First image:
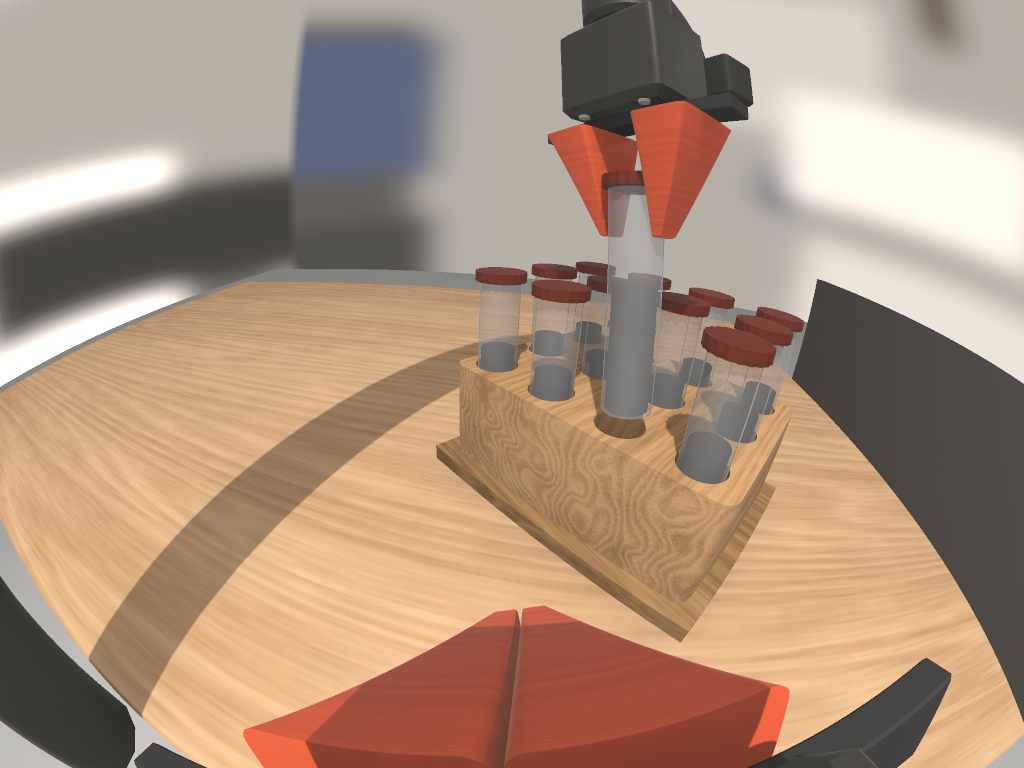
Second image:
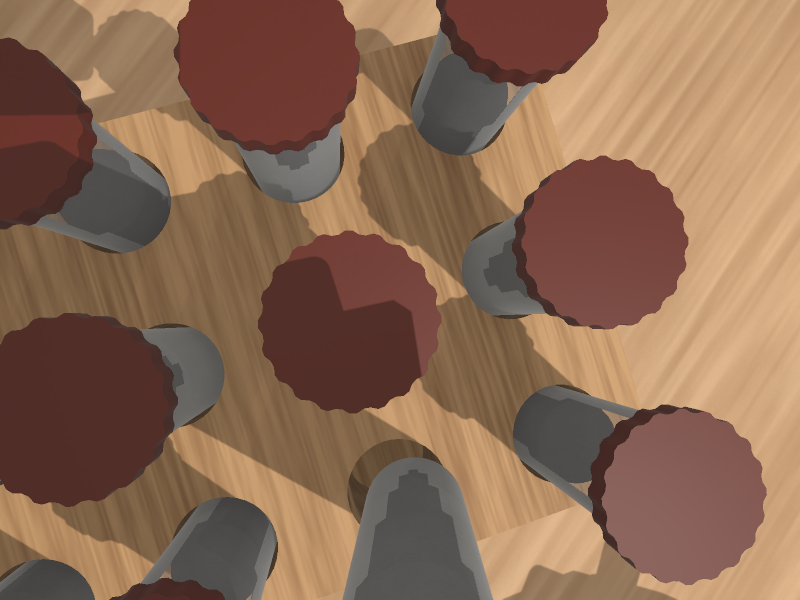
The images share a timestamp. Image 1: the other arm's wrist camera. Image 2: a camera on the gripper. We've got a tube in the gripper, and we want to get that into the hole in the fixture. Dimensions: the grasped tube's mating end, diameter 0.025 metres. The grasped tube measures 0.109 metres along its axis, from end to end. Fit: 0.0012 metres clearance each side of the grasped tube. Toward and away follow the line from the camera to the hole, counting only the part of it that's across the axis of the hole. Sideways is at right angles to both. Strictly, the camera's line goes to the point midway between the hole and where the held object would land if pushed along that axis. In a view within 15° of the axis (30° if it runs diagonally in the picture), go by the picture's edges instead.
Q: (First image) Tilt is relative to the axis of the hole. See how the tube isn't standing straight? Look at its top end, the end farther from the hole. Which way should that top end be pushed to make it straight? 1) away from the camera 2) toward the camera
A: 2
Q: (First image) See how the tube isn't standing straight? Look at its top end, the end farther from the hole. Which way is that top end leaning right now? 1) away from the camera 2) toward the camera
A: 1
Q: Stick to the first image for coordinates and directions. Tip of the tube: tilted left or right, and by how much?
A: Right by 5°
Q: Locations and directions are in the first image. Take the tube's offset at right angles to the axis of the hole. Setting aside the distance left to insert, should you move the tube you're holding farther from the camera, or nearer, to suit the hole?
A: Farther
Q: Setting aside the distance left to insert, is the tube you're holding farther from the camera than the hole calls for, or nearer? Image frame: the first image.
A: Nearer
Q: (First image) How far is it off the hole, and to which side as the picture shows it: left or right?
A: 1 mm to the right
